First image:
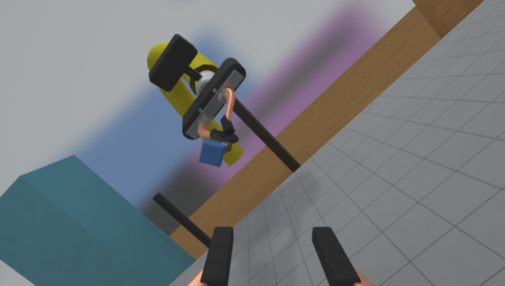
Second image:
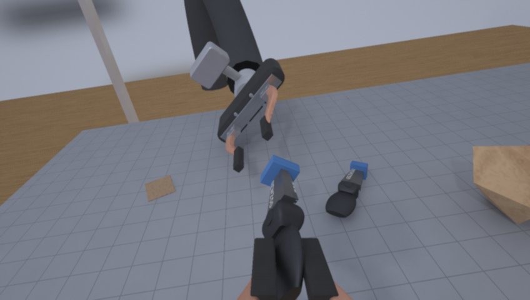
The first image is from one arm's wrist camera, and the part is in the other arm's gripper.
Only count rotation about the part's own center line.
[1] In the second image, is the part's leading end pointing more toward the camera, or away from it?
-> away
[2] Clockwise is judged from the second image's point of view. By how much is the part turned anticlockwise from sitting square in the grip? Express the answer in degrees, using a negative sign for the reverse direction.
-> -25
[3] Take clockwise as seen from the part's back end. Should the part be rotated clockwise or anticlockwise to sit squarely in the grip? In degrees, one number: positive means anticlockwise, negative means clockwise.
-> 25
